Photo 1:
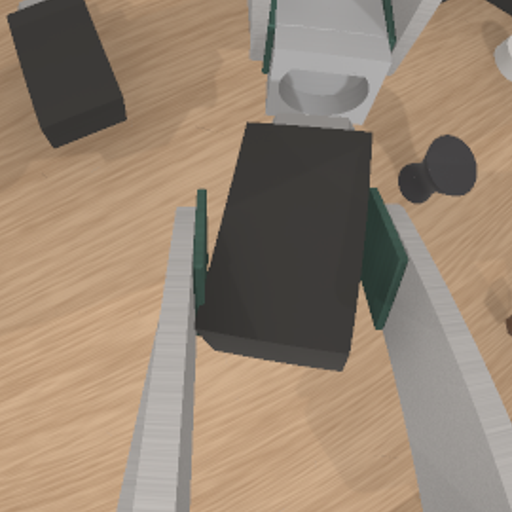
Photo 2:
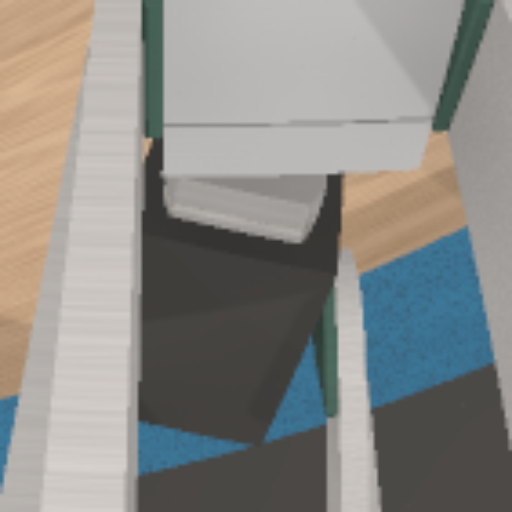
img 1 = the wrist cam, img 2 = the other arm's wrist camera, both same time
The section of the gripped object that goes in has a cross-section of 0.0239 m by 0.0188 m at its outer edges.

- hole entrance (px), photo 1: (323, 90)
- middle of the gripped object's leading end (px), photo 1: (313, 129)
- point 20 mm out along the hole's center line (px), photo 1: (324, 148)
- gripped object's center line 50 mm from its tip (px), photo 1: (284, 303)
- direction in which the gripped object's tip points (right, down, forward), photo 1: [0.24, -0.83, 0.50]
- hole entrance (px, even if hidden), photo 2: (281, 86)
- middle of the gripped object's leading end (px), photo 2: (250, 162)
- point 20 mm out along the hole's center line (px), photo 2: (269, 178)
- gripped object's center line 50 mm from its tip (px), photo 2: (197, 349)
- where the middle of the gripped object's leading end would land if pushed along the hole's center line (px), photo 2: (258, 92)
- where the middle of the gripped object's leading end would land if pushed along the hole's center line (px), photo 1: (313, 87)
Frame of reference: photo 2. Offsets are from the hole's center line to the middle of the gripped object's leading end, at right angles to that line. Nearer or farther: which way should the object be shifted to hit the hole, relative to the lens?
Farther
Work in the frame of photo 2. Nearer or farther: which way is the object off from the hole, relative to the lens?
Nearer
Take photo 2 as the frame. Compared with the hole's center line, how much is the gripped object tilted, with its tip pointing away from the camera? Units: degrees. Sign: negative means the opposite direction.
6
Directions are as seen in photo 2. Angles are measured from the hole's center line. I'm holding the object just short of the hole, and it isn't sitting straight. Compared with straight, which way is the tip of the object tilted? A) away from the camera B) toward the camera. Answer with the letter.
A
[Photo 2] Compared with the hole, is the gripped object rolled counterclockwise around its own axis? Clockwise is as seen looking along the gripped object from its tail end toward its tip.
yes
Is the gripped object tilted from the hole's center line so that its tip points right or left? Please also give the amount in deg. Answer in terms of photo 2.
right, 6°
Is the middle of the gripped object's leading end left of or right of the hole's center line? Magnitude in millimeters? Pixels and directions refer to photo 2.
left, 3 mm
